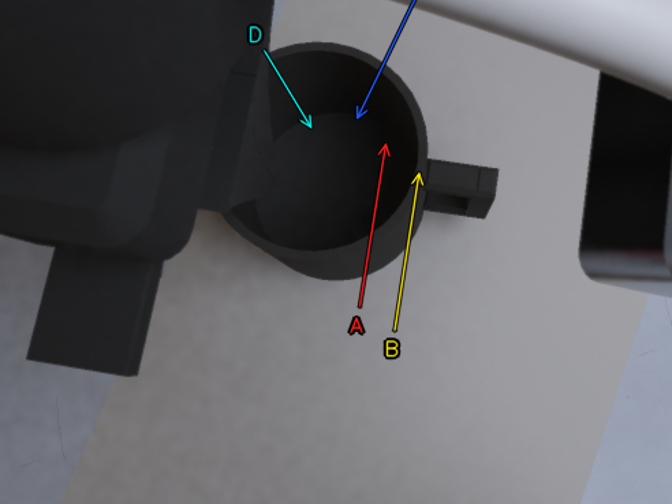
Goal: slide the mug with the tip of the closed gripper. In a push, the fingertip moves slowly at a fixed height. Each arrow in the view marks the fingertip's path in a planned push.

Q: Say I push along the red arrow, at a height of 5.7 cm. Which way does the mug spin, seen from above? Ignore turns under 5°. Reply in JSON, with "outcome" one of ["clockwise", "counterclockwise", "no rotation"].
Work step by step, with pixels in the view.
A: The push goes from (359, 306) to (385, 144).
In the view, it goes mostly up.
The center of mass is at (343, 178). Projected to the push's height, it's at (337, 166).
The push's line passes right of the center of mass.
Pushing up, right of the center of mass, turns it counterclockwise.
Answer: {"outcome": "counterclockwise"}
